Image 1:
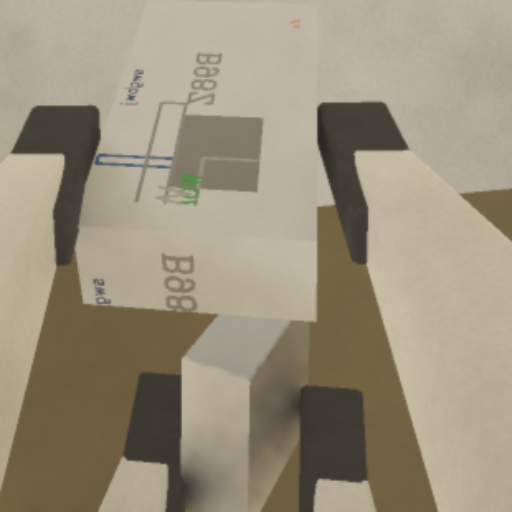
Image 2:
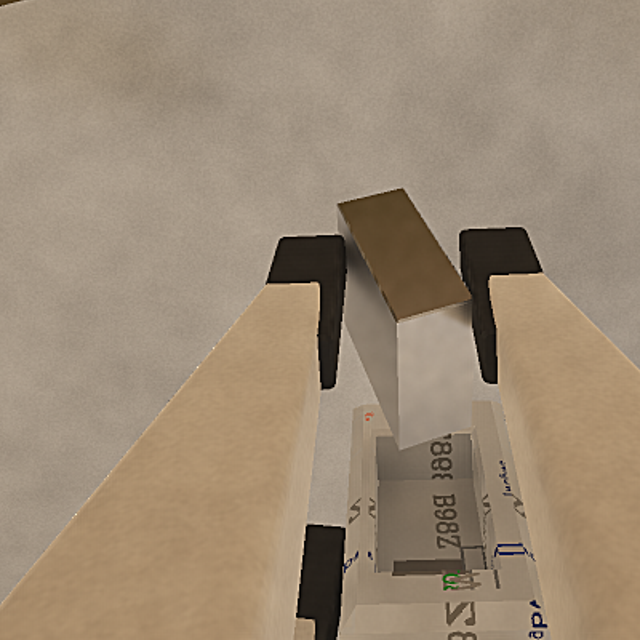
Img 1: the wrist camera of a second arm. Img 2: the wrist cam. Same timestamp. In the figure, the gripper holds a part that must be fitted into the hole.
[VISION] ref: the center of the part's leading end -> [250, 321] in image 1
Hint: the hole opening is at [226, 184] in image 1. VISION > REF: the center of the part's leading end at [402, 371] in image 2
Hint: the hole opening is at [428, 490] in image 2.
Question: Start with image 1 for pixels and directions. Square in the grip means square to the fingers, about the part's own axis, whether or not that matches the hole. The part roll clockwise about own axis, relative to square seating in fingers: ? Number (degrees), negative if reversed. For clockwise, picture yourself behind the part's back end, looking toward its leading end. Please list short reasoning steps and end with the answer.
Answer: Across its leading end, its midline runs from [219, 312] to [282, 331]
Square in the fingers, that would run from [215, 318] to [285, 325]
So it's rolled about 19° anticlockwise
Answer: -19

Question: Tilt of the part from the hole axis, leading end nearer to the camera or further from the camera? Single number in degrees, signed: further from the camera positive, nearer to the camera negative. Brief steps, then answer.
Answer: Leading end at [250, 321]
20 mm back along its center line: [248, 434]
If it were straight, that would be at [253, 403]
The difference has a component of 35.8 px nearer to the camera
At about 5.69 px/mm, that's 35.8 / 5.69 = 6.3 mm
Its back end leans asin(6.3 / 20) = 18° that way, so its leading end points further from the camera
Answer: 18

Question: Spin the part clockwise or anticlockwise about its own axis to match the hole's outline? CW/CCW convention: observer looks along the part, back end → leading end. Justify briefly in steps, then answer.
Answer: Across its leading end, its midline runs from [219, 312] to [282, 331]
Matched to the hole, that would run from [215, 318] to [285, 325]
So it's rolled about 19° anticlockwise
Answer: Clockwise

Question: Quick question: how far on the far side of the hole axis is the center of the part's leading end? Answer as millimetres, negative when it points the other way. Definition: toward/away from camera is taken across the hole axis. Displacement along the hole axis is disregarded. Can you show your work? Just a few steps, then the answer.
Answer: Image 1: leading end at [250, 321], hole at [226, 184]
Image 2: leading end at [402, 371], hole at [428, 490]
Let g be the gap along the axis, d the offset away from image 1's camera, and s the offset to the right in image 1
s ≈ 2.9 mm
In image 1 it looks 21.4 mm out along the axis: 0.73 g - 0.68 d + 0.01 s = 21.4
In image 2 it looks 16.8 mm out along the axis: 0.8 g + 0.6 d + 0.05 s = 16.8
Solving: g = 24.6 mm, d = -5.0 mm
Answer: -5.0

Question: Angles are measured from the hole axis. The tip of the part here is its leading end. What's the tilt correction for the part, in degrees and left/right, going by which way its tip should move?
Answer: 3° left

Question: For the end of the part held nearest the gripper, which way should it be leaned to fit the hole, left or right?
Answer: right
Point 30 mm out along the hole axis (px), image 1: [232, 320]
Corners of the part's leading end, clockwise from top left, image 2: [343, 322], [405, 304], [471, 427], [399, 451]
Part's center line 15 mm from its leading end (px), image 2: [401, 300]
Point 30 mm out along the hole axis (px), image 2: [421, 325]
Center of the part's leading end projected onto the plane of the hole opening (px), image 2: [408, 509]
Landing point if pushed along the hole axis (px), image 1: [246, 207]

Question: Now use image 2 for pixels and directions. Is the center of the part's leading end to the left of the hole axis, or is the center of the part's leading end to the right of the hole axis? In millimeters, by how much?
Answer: 3.4 mm left

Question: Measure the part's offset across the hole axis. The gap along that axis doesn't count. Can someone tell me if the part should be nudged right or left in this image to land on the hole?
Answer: It should be nudged right.
